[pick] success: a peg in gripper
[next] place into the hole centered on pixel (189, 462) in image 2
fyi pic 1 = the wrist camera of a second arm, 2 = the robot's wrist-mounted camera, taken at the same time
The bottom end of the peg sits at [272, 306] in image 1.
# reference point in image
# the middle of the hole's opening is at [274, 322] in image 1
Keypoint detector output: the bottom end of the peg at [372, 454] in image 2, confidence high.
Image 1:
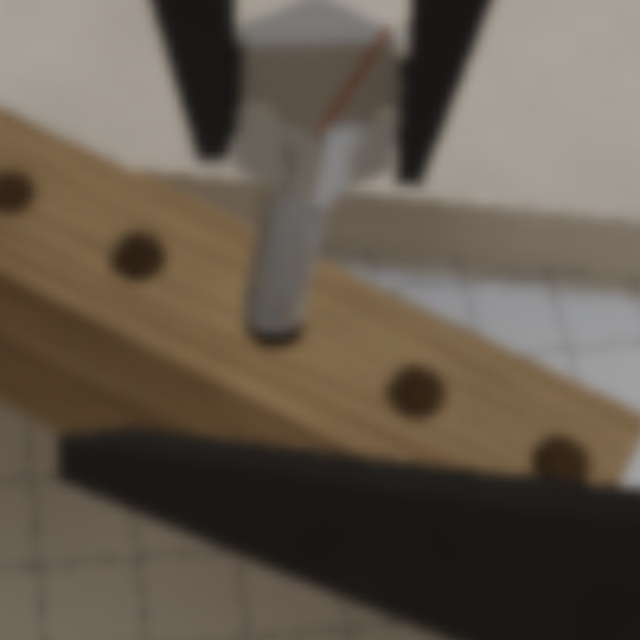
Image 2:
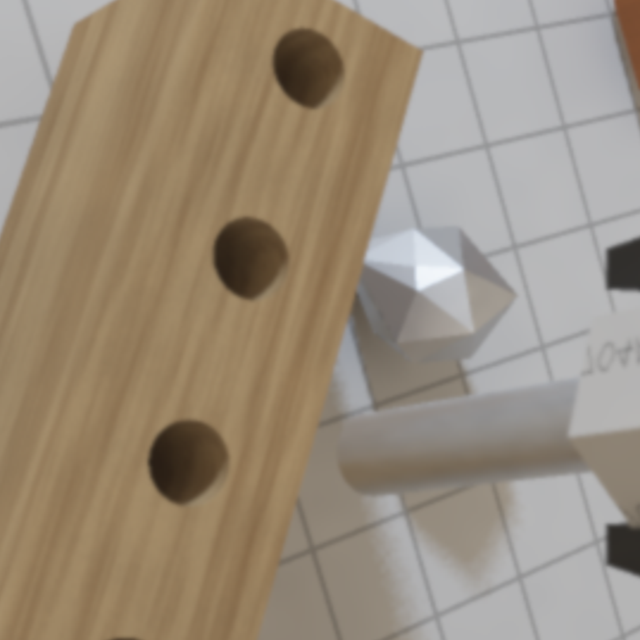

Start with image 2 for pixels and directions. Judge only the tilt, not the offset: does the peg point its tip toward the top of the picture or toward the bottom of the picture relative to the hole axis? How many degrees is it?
down, 2°
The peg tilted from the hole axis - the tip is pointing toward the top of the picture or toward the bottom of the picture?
down
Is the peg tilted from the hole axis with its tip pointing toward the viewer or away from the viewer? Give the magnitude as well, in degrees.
toward, 4°
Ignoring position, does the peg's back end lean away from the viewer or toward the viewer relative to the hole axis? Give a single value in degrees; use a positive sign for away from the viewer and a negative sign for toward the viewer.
+4
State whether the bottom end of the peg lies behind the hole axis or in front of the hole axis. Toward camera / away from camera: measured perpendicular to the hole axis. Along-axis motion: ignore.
behind
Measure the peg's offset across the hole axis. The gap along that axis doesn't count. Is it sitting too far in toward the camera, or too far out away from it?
Too far out away from it
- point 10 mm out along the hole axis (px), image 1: [278, 293]
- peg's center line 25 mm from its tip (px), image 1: [288, 229]
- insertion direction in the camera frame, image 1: [-0.01, 0.61, 0.79]
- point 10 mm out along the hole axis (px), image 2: [224, 459]
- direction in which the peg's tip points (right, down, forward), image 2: [-0.71, 0.10, 0.70]
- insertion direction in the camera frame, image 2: [-0.67, 0.07, 0.74]
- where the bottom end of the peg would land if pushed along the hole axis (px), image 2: [277, 463]
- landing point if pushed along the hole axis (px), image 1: [262, 380]
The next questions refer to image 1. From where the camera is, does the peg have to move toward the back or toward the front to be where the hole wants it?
back
